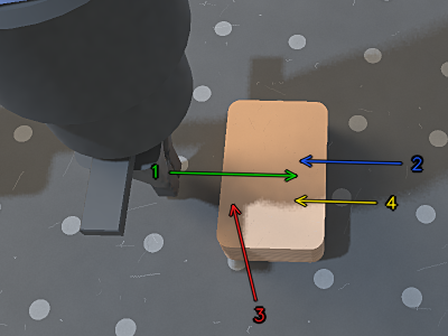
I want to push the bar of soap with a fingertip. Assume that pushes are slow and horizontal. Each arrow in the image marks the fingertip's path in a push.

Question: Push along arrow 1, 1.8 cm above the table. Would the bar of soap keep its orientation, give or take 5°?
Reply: Yes.
